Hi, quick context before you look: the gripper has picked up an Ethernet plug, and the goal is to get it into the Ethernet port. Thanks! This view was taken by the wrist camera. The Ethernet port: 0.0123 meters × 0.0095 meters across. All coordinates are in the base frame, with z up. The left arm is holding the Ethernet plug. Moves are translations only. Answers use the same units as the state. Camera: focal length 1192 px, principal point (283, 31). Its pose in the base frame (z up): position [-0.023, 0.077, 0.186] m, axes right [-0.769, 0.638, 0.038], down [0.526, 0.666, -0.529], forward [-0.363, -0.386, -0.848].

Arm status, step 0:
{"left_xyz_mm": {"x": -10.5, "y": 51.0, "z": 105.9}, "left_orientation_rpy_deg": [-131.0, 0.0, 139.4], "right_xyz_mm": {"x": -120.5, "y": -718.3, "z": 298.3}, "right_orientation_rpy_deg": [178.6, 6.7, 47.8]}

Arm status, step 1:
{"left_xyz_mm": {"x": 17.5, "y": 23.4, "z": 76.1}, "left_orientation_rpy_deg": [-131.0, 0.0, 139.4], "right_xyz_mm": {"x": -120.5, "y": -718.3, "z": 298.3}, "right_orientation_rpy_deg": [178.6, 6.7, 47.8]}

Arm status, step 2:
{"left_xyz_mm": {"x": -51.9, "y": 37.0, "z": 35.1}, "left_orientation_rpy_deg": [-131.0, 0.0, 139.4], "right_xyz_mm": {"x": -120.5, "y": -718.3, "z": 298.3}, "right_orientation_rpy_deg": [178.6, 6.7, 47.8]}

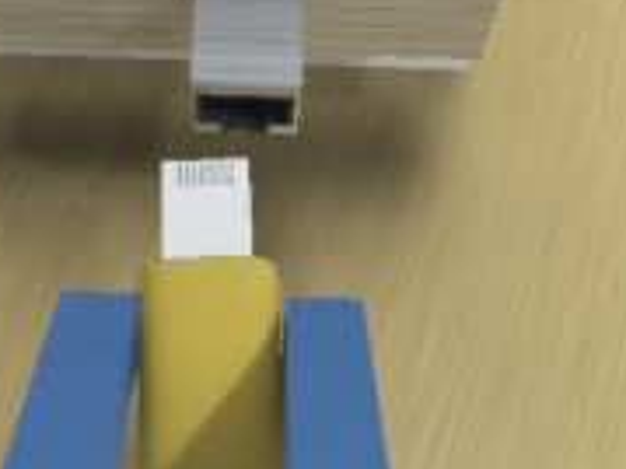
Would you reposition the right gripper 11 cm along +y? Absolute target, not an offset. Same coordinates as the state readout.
{"x": -120.5, "y": -608.3, "z": 298.3}
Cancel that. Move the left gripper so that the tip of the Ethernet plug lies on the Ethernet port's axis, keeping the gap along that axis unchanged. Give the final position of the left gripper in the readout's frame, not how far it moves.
{"x": -55.8, "y": 40.3, "z": 36.8}
